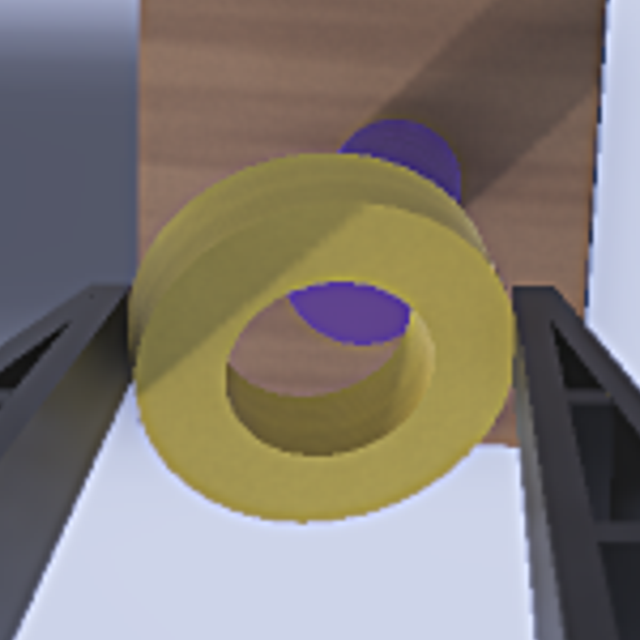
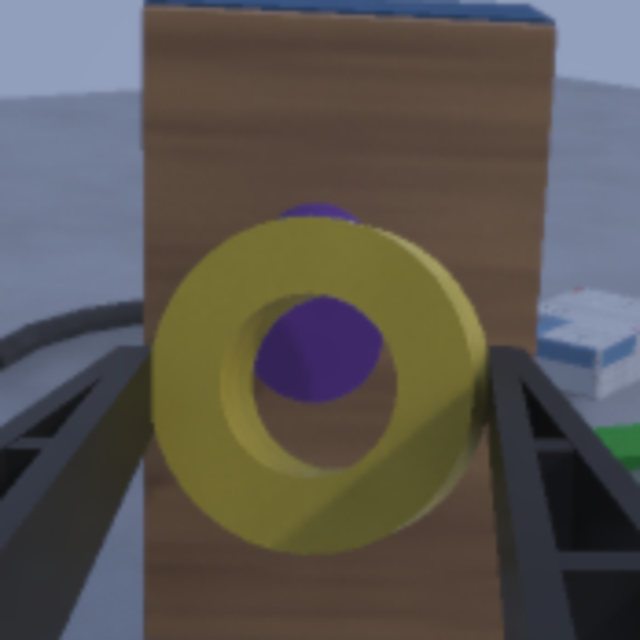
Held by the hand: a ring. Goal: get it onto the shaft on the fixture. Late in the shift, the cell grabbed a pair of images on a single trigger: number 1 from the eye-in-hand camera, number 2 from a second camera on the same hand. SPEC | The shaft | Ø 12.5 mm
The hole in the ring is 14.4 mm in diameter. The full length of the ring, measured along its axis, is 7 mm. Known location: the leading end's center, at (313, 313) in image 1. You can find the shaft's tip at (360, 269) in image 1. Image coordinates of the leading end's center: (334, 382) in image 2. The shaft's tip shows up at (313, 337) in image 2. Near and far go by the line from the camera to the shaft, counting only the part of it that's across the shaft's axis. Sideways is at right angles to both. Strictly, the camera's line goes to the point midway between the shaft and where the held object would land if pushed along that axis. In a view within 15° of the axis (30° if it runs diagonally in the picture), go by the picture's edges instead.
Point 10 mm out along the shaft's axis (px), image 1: (344, 305)
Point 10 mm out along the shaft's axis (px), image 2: (312, 370)
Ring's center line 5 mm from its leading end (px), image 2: (316, 384)
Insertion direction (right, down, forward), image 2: [-0.09, -0.27, 0.96]
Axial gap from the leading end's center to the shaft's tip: 12.9 mm
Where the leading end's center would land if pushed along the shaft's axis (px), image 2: (334, 339)
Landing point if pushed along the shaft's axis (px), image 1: (336, 266)
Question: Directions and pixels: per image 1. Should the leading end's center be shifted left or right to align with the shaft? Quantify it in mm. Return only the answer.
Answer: Right, 1.8 mm
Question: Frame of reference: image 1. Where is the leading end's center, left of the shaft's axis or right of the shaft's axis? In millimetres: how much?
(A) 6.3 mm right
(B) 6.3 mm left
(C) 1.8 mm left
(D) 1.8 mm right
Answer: C
